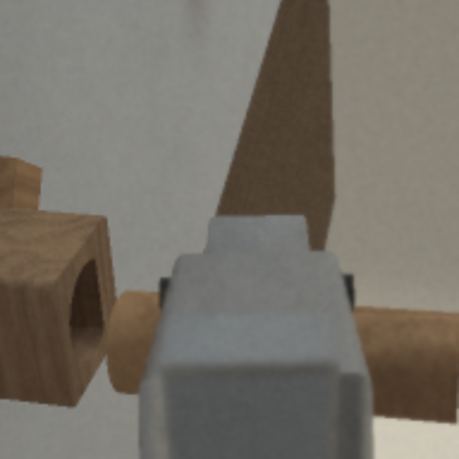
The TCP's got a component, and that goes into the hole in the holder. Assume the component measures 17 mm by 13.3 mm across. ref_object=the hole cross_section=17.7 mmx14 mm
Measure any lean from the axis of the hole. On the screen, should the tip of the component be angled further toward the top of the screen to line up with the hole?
Yes
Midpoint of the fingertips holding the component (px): (259, 325)
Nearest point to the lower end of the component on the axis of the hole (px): (139, 315)
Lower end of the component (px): (125, 341)
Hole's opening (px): (89, 310)
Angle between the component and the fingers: 78°
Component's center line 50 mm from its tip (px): (435, 366)
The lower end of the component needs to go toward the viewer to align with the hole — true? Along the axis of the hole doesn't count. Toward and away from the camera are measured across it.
No
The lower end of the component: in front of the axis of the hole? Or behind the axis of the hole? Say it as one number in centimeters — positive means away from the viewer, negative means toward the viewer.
-0.6
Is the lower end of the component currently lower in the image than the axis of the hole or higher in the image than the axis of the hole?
Lower
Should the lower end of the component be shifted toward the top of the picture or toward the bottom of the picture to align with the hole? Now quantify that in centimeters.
Up, 0.5 cm
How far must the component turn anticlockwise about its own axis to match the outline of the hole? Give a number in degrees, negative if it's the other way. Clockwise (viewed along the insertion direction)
0
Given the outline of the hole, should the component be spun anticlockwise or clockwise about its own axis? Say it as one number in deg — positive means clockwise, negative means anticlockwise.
0
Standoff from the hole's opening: 0.9 cm
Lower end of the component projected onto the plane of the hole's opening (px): (73, 335)
